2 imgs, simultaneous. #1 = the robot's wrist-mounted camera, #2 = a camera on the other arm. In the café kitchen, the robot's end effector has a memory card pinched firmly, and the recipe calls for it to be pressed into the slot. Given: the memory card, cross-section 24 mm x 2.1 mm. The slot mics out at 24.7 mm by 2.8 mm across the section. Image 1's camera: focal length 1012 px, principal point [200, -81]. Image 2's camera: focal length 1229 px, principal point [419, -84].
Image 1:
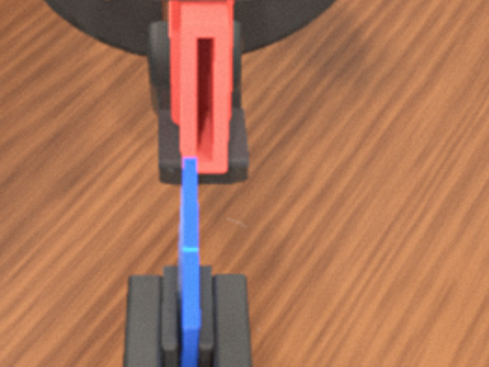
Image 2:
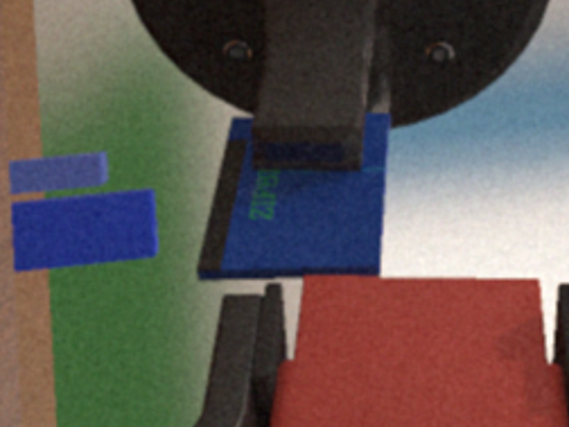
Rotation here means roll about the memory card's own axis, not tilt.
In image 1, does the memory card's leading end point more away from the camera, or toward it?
Away
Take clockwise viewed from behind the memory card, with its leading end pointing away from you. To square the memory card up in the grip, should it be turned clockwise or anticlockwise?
Anticlockwise
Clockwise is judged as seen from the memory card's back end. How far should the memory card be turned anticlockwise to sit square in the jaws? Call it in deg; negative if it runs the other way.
+3
